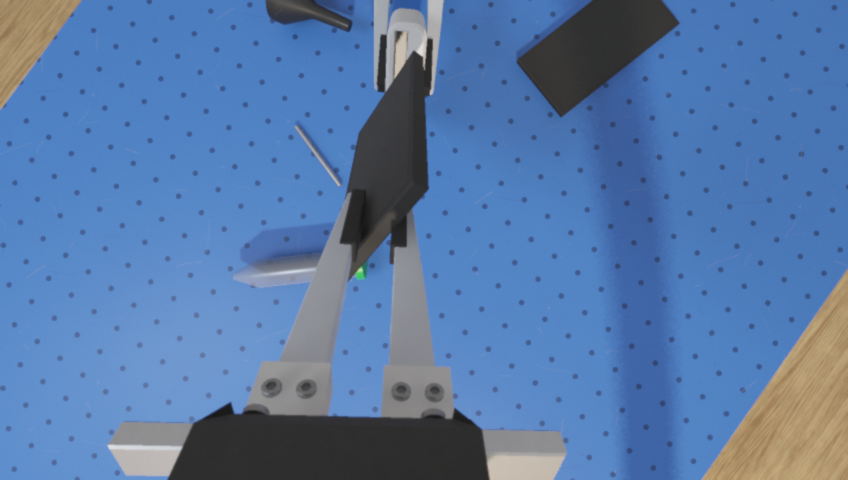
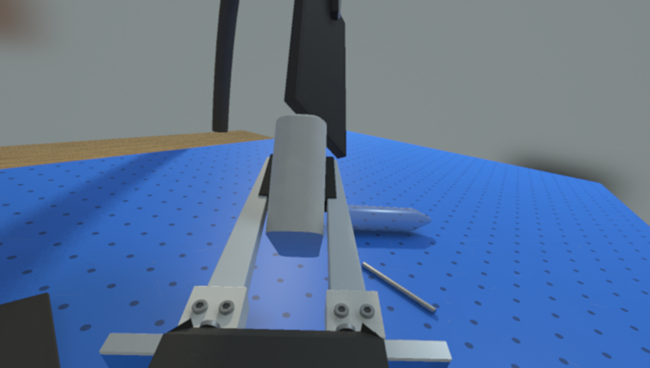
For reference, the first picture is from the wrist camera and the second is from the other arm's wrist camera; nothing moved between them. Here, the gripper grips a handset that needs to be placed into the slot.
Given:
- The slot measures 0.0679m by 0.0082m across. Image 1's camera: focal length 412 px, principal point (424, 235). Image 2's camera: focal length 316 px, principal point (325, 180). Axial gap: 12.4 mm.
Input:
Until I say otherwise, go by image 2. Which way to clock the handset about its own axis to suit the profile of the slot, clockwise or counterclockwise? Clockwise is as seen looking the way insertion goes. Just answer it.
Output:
counterclockwise

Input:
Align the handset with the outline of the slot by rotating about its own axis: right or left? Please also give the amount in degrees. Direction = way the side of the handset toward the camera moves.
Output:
30° right

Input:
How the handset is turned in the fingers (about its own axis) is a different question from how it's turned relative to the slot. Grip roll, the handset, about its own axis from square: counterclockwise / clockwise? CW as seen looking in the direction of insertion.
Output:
clockwise

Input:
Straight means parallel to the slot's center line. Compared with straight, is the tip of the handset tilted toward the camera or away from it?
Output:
The tip is tilted 6° toward the camera.

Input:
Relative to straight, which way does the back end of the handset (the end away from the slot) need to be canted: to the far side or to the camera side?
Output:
Camera side

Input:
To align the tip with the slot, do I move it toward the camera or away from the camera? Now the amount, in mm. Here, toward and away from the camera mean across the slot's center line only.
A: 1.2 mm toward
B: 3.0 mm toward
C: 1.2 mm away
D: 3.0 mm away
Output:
B

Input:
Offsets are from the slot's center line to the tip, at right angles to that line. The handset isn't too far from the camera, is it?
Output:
Yes, it is.

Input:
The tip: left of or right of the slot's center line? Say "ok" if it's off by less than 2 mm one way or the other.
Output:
right

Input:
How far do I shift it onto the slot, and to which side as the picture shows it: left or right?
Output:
5.9 mm to the left

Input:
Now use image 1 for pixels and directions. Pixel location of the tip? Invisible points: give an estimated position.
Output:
(389, 96)

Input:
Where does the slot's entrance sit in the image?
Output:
(398, 86)

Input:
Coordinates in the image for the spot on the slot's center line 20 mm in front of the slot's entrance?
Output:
(398, 96)

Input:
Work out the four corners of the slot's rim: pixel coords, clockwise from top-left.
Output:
(395, 30), (408, 32), (402, 135), (390, 134)

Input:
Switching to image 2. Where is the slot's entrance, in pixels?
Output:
(308, 149)

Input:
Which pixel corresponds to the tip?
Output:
(319, 133)

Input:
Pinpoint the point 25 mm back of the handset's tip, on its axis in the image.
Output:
(320, 101)

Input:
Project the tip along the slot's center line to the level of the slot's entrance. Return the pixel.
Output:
(318, 151)

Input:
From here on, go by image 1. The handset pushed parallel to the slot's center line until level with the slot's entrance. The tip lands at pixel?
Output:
(389, 90)
